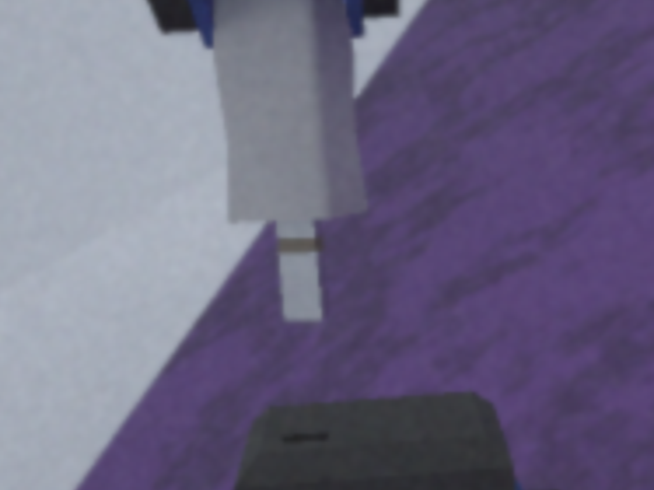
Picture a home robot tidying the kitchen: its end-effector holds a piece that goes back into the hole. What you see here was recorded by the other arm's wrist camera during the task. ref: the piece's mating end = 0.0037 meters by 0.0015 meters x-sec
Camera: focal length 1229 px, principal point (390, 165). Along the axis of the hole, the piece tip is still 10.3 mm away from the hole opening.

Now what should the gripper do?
Swing the piece's back end 5° nearer to the camera, pivoting on its tip. Twist it 27° anticlockwise, as seen from its back end. Move the piece 0.0011 m to the left and 0.0008 m nearer to the camera. Then push it straight in.
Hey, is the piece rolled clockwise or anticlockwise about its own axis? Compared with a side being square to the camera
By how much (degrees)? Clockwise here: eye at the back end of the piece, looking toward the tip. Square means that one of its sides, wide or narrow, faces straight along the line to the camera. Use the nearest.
Can't tell exactly from this view: probably between 60° clockwise and 22° clockwise. I'd look again from closer, or from another side.
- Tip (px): (307, 318)
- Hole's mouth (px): (305, 437)
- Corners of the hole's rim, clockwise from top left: (281, 435), (329, 432), (329, 439), (279, 443)
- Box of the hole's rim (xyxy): [279, 432, 329, 443]
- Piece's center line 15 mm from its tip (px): (292, 144)
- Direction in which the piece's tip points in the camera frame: [0.08, 1.00, 0.03]
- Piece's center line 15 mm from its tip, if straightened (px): (292, 145)
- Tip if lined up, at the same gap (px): (295, 321)
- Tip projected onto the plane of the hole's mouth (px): (317, 433)
